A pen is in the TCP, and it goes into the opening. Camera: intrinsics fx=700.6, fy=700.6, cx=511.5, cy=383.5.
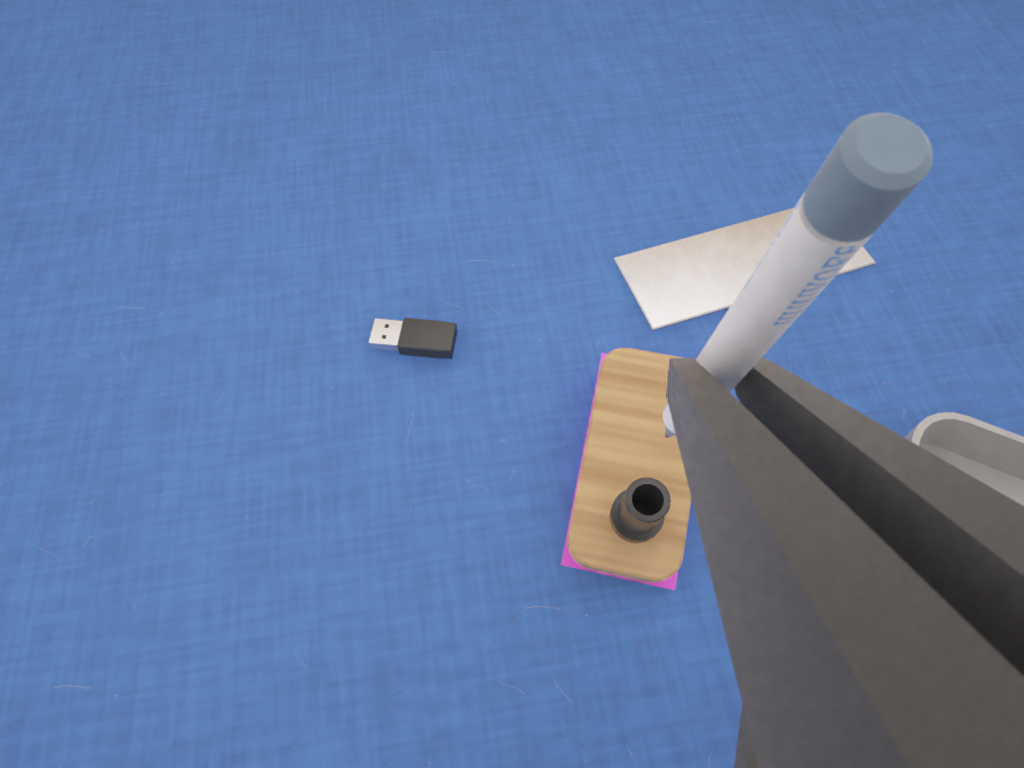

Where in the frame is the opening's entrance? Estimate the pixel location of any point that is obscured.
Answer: (647,499)

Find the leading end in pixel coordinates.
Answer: (666,436)

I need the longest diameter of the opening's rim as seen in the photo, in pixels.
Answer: 33

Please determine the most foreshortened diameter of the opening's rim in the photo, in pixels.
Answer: 31

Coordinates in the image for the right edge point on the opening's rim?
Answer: (663,499)

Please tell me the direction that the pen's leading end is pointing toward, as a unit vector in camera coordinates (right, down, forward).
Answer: [0.04, 0.30, 0.95]

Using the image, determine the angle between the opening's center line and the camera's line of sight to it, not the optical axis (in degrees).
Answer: 12

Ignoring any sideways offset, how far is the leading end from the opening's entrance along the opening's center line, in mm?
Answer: Can't tell exactly from nearly end-on: roughly 16 to 38 mm. A side view would help.

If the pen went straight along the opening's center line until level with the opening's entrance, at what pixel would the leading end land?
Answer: (648,467)

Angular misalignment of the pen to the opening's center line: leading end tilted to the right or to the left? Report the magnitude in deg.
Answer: 1° left

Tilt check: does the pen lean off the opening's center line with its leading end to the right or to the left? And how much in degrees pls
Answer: 1° left

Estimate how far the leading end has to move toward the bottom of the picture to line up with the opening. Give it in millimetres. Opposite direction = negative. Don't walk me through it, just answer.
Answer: 9

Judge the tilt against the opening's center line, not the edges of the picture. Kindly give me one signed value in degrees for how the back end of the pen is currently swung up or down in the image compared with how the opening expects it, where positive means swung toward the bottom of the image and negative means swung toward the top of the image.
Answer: +2°
